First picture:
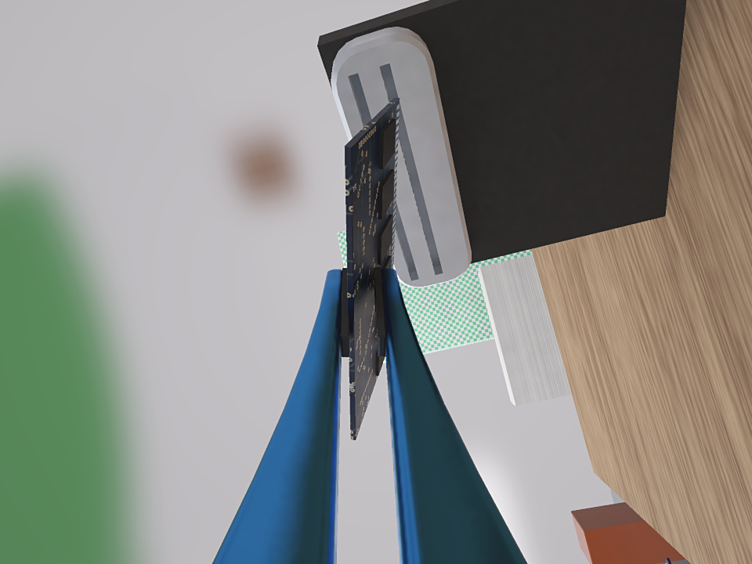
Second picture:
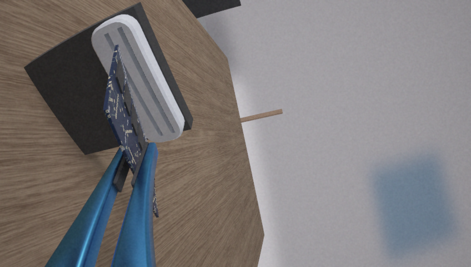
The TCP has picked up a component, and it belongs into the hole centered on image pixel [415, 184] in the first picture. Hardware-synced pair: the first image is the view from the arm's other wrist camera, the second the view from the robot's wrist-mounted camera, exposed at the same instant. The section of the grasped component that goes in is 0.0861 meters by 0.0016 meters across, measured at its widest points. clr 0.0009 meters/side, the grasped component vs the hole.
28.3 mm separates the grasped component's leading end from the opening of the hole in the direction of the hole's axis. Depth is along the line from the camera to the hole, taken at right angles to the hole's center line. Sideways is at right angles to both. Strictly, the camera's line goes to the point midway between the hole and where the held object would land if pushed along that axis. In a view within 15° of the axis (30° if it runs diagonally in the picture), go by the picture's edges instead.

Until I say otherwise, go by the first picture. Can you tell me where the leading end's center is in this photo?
(392, 234)
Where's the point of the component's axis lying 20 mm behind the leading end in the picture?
(378, 263)
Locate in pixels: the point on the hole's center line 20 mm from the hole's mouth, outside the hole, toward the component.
(421, 212)
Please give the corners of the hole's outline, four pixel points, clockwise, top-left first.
(379, 67), (389, 64), (442, 272), (435, 274)
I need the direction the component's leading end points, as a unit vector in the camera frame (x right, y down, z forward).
[0.23, -0.51, 0.83]
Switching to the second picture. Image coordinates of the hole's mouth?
(135, 89)
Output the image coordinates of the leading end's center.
(135, 108)
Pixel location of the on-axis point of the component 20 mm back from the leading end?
(135, 133)
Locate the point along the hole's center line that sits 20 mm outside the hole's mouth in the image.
(125, 105)
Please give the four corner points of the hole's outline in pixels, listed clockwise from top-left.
(104, 35), (108, 33), (163, 135), (159, 135)
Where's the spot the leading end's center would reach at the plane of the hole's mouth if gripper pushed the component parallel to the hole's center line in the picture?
(148, 84)
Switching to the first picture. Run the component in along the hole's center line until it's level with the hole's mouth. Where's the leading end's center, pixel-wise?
(387, 192)
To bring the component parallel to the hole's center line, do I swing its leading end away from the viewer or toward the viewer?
Toward
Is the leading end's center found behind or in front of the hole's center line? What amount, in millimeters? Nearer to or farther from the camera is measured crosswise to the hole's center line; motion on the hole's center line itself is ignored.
1.3 mm behind
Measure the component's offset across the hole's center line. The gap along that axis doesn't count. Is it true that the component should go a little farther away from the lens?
No
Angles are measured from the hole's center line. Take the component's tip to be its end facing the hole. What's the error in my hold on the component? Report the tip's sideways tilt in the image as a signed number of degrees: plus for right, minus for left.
14°
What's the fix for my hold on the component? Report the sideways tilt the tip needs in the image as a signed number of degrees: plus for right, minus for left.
-14°
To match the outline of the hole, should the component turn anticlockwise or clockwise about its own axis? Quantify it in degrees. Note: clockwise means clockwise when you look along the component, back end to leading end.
16 degrees anticlockwise
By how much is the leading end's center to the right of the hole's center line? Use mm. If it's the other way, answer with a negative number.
-10.7
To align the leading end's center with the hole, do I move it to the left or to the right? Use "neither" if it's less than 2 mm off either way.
Right
